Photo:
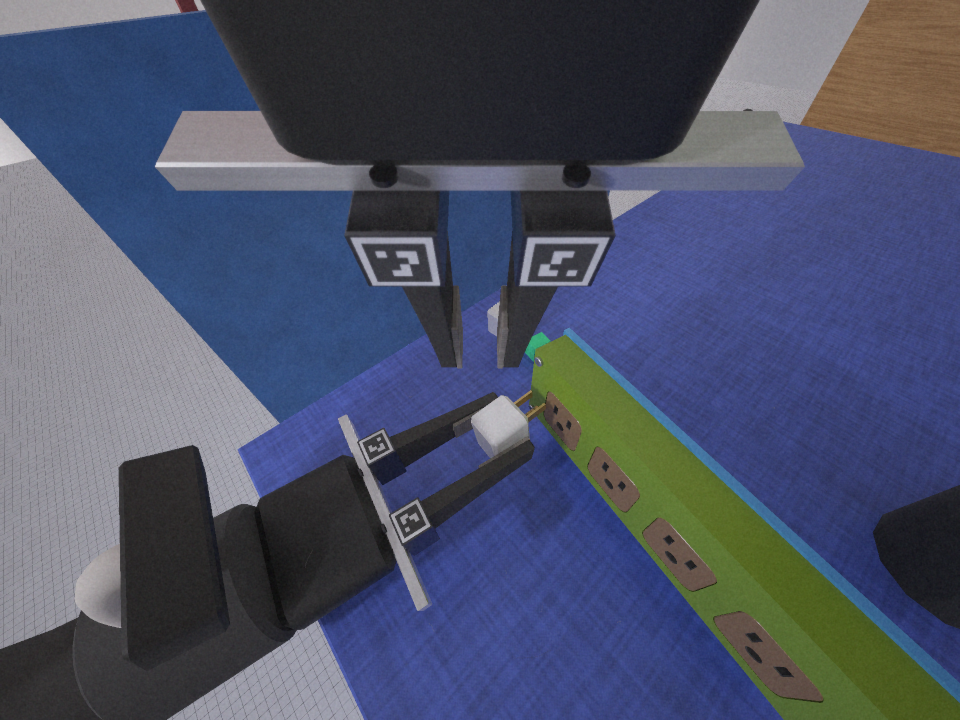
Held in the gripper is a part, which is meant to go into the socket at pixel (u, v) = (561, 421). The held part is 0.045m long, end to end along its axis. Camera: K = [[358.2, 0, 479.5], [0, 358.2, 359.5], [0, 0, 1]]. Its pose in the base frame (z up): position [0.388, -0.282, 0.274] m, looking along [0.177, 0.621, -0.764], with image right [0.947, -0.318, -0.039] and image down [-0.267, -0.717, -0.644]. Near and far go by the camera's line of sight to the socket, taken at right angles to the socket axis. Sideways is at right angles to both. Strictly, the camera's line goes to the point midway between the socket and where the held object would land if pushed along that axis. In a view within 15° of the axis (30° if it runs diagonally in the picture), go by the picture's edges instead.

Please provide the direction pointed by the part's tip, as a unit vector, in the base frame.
[0.95, 0.30, 0.10]

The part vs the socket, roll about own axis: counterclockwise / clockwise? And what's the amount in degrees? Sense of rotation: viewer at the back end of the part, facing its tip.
2 degrees counterclockwise

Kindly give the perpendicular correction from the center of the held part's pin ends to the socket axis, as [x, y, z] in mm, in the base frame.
[3.9, -18.0, -0.3]

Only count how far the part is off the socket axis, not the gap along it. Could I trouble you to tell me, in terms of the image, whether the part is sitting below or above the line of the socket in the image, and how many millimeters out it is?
Above, 17 mm

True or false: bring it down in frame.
True

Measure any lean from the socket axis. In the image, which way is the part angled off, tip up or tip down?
Tip up

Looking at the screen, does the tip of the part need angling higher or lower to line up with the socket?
Lower

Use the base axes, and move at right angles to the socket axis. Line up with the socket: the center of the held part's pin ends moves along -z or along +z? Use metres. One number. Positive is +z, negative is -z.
0.000

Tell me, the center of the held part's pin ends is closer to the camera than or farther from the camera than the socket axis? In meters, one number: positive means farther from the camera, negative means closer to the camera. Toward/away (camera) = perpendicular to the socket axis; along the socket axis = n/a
0.007

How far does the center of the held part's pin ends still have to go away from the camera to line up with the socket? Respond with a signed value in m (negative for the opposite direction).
-0.007
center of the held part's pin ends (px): (538, 403)
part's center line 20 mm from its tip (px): (515, 421)
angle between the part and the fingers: 7 degrees
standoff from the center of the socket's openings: 0.004 m
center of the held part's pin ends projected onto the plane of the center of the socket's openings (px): (543, 400)
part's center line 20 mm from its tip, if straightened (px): (513, 417)
